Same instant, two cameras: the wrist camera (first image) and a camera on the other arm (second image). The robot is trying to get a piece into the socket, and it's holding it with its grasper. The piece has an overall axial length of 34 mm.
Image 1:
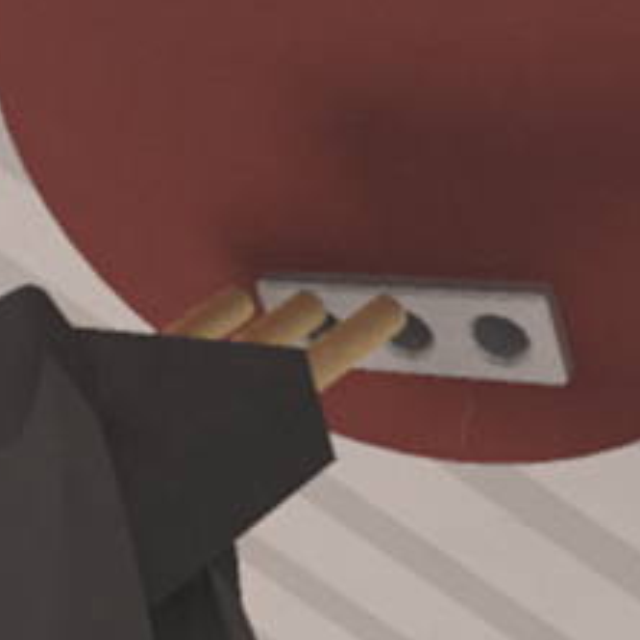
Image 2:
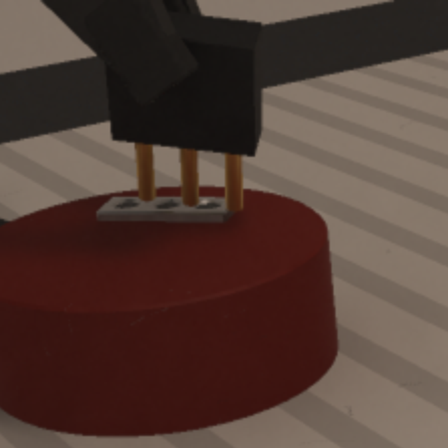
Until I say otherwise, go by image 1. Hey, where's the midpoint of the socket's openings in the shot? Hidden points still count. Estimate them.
(403, 334)

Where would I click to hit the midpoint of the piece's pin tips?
(310, 307)

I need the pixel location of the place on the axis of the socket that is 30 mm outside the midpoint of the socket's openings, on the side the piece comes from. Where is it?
(238, 621)

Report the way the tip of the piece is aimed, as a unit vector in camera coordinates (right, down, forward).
[0.70, -0.50, 0.50]

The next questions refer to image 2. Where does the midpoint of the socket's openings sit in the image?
(167, 204)

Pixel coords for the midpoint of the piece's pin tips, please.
(190, 201)

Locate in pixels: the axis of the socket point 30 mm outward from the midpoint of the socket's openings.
(141, 36)

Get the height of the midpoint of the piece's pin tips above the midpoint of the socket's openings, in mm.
1.8

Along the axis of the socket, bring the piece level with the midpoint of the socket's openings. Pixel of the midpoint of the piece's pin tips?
(192, 211)

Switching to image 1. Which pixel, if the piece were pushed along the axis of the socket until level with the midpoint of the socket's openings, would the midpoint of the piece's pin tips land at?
(320, 291)

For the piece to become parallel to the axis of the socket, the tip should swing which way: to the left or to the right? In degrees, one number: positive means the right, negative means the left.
-17

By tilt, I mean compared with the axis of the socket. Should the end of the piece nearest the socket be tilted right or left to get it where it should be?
left

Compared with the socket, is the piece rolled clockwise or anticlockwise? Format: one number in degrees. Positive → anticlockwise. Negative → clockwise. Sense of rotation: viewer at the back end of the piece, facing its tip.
7

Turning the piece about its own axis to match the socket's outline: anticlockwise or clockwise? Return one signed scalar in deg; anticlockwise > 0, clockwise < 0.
-7

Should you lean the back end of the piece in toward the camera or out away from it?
away
